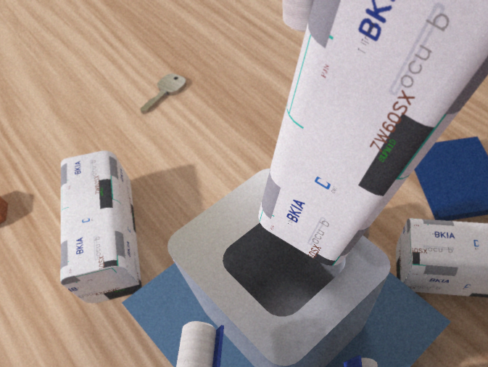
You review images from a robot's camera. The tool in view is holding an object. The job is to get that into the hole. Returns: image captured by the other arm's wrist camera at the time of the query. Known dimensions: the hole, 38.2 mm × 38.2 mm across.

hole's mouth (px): x=283, y=258
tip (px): x=315, y=213
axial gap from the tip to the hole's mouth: 12.4 mm
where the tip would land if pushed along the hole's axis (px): x=314, y=231

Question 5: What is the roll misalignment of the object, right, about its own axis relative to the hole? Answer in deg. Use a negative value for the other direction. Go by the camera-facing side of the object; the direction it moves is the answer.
17.9

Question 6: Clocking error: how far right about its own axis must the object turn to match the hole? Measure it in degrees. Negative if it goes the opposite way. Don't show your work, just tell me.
-17.9

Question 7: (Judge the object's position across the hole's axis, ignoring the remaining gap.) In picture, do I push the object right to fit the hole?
No

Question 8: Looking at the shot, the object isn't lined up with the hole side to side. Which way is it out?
Right

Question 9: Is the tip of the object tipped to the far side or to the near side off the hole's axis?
far side

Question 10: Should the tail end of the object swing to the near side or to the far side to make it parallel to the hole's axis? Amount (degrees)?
2.4° to the far side

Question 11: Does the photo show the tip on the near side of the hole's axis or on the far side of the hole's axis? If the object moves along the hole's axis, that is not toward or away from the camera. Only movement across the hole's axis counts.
far side
